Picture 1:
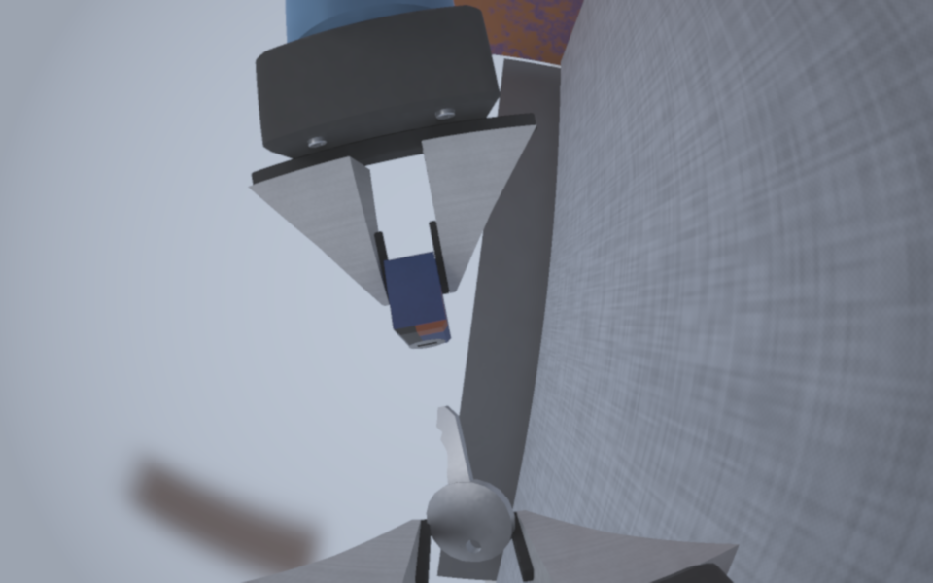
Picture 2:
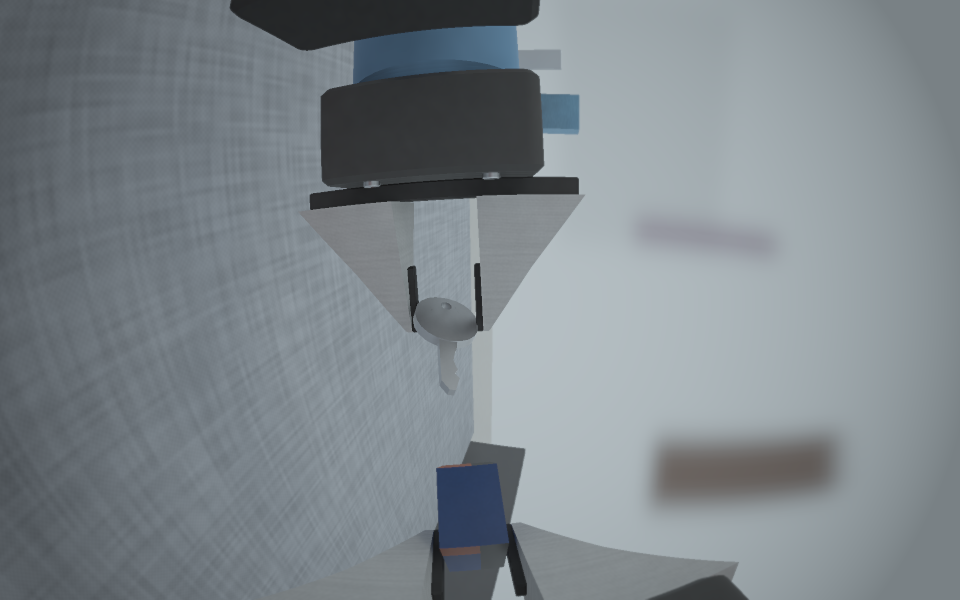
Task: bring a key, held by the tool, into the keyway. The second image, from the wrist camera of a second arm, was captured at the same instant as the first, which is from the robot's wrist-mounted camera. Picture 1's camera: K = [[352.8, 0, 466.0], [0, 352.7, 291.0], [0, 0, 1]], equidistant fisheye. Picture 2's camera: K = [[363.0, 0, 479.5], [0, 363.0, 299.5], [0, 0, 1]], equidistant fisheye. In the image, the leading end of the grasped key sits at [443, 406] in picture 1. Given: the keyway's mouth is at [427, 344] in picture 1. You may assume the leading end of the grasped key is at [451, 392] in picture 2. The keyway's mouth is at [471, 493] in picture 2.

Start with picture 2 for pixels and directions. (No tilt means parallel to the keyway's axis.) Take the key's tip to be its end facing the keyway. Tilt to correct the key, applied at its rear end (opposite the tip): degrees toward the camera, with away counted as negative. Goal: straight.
-2°
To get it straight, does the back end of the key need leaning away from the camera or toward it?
Away from the camera
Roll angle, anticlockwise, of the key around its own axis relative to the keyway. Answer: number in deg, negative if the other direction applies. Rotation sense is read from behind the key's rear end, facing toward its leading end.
20
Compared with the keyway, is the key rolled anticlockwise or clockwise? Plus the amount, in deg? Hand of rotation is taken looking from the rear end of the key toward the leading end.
anticlockwise, 20°
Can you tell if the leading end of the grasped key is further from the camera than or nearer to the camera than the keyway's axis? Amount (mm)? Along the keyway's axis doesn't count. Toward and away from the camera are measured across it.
nearer, 22 mm
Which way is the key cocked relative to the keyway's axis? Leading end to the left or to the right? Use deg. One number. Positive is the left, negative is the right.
-1
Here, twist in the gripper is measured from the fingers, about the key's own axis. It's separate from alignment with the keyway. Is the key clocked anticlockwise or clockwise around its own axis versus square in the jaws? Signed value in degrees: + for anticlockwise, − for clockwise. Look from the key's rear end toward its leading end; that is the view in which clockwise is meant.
22
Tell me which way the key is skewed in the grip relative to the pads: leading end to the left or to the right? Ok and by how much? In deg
right, 8°
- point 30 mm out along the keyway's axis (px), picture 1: [444, 434]
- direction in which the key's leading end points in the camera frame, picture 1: [-0.22, -0.91, 0.35]
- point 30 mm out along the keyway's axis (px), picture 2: [463, 414]
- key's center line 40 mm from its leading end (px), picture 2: [444, 305]
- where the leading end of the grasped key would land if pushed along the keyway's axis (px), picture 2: [455, 457]
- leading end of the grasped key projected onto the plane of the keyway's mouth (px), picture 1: [428, 326]
